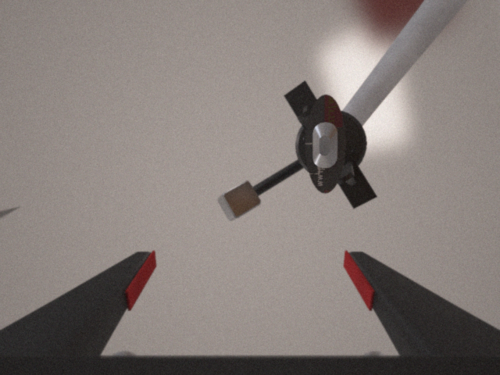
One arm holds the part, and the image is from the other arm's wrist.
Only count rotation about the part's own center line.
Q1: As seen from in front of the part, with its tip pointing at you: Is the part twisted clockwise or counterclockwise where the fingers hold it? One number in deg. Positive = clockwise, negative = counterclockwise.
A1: +31
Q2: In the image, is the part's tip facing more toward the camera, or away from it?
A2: toward
